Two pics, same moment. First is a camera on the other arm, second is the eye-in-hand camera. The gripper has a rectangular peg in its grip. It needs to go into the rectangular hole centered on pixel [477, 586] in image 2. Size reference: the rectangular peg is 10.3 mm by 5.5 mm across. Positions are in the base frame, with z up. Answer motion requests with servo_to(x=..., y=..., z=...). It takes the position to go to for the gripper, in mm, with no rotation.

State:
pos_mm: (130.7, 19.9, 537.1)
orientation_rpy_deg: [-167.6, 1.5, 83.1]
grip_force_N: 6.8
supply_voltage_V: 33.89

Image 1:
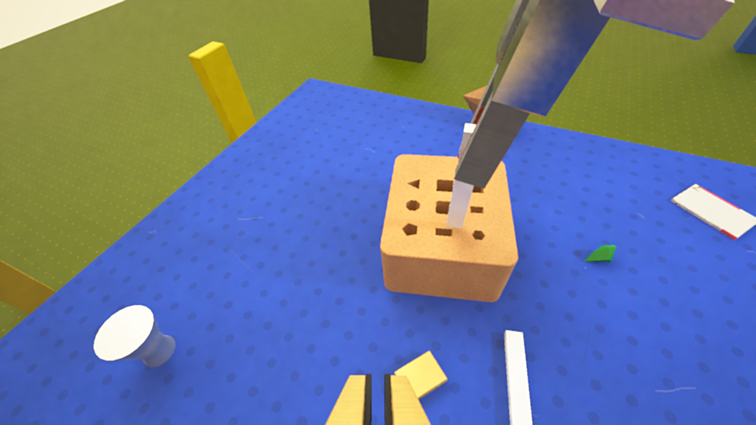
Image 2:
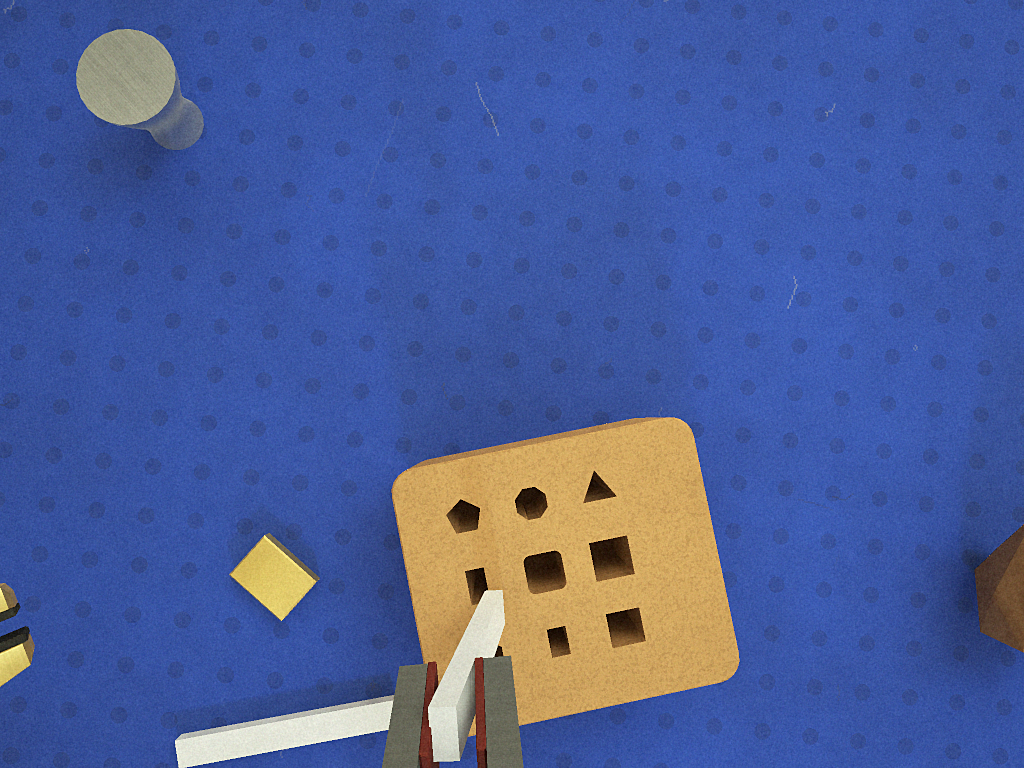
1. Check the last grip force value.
6.8 N

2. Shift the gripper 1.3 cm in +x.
servo_to(x=143.7, y=19.9, z=537.1)
